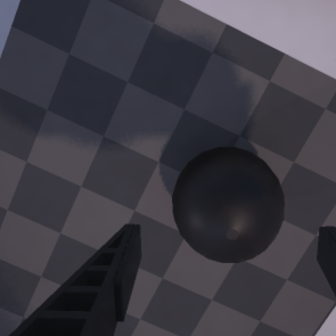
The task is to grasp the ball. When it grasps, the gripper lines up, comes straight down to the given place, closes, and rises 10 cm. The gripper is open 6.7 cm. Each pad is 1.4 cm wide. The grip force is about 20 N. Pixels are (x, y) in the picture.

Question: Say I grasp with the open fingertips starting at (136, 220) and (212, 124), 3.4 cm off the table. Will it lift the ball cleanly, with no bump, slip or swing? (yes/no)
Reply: no
